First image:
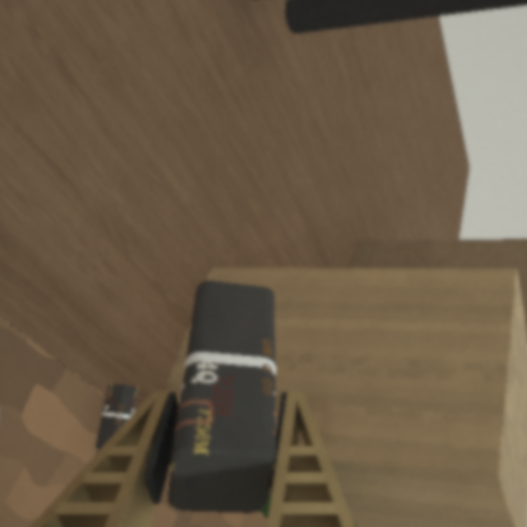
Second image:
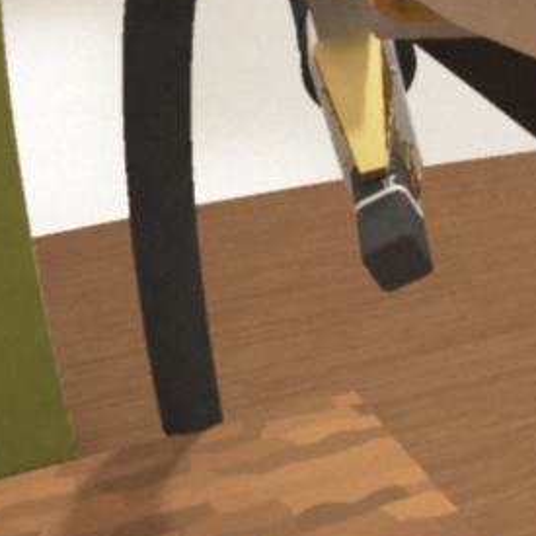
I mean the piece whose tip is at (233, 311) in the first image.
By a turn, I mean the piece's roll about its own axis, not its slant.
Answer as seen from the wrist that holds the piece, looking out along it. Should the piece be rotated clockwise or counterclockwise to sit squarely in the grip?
counterclockwise

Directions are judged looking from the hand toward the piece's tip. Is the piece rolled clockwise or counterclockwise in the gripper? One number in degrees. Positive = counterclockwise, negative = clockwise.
-14
